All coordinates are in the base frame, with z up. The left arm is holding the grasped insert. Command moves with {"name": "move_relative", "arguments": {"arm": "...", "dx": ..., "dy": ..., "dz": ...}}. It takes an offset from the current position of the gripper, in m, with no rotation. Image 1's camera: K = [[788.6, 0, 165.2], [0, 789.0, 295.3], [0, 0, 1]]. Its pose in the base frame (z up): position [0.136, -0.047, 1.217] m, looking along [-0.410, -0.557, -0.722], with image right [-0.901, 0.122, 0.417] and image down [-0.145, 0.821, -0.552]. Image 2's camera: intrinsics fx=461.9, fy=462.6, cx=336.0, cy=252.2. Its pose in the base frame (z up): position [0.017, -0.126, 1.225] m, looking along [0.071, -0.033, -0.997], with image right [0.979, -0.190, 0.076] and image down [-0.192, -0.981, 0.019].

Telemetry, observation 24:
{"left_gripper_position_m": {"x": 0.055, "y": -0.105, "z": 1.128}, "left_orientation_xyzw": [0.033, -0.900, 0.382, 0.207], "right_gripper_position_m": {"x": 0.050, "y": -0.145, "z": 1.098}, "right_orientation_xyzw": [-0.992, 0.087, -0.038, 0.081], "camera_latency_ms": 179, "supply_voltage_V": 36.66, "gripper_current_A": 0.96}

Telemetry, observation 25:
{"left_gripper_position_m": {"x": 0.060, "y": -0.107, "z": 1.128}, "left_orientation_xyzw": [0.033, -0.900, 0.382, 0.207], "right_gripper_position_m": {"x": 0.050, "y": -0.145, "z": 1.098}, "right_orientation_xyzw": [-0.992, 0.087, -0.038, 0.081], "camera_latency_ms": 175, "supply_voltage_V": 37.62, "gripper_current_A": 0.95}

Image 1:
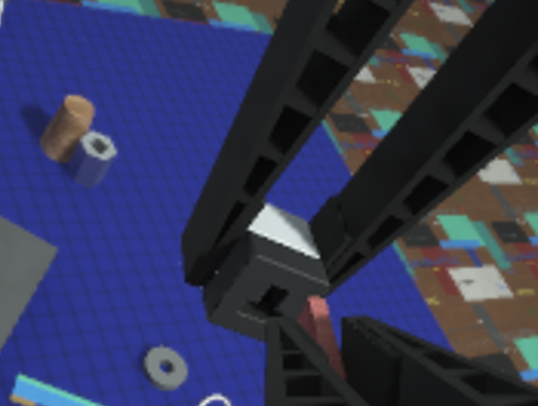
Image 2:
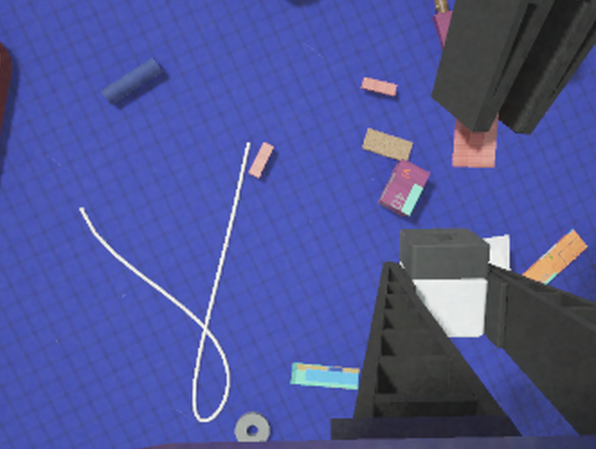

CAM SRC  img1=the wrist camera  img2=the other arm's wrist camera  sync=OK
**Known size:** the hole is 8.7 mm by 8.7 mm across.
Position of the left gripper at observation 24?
{"x": 0.055, "y": -0.105, "z": 1.128}
